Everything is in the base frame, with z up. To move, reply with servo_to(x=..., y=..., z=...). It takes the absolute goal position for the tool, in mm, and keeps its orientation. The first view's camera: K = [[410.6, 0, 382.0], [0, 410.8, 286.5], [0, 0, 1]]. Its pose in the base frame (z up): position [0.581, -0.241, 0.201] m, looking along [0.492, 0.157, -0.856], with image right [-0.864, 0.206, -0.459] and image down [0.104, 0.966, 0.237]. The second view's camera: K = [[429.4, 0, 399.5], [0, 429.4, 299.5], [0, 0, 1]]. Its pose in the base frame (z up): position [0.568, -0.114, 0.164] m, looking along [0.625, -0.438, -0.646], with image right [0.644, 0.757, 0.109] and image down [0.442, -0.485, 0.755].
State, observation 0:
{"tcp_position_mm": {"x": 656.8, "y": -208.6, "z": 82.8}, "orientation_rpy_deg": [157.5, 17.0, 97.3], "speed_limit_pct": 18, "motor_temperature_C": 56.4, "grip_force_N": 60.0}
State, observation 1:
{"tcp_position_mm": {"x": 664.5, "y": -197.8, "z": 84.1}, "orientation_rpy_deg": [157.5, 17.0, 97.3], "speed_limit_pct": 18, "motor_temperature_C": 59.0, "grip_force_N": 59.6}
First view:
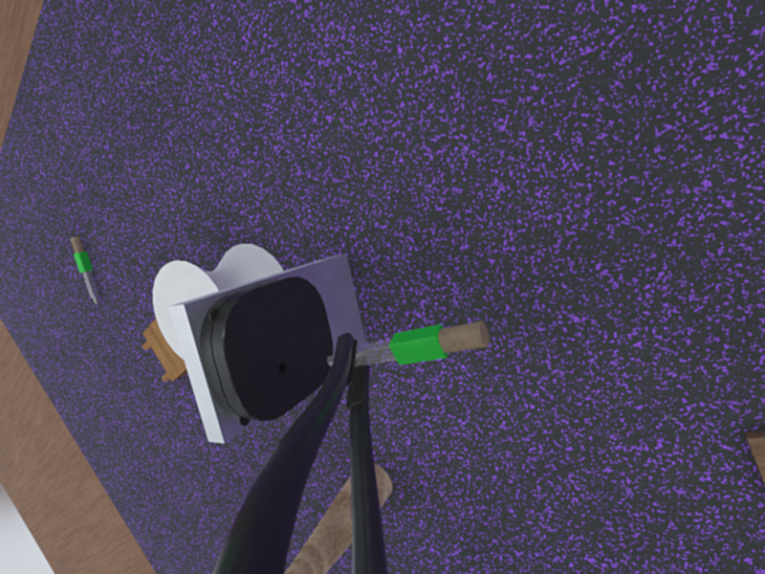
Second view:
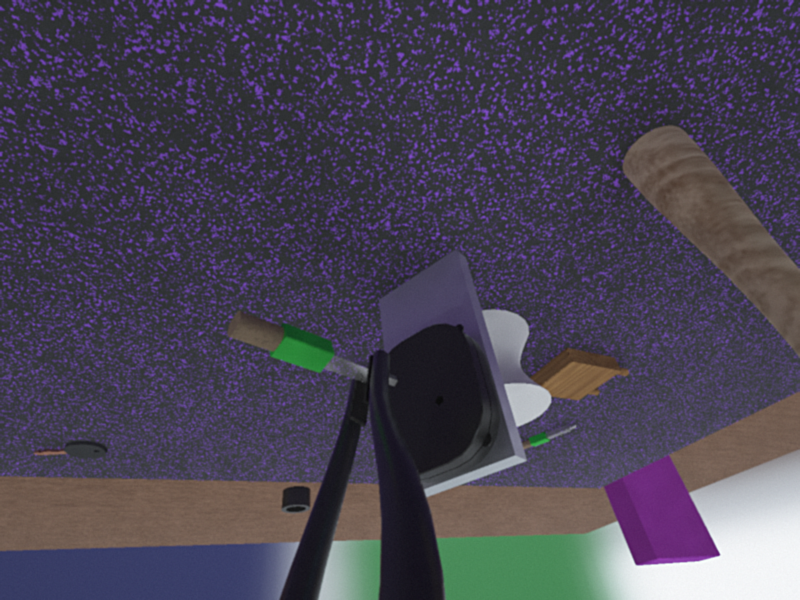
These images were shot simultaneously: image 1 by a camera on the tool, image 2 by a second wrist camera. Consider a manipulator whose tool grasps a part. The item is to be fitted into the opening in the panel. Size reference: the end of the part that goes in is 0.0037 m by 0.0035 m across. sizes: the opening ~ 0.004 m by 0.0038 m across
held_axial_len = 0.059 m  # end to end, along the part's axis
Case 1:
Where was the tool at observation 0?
{"x": 656.8, "y": -208.6, "z": 82.8}

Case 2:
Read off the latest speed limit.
18%

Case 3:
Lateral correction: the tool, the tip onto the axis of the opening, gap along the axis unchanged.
servo_to(x=664.5, y=-195.5, z=84.6)
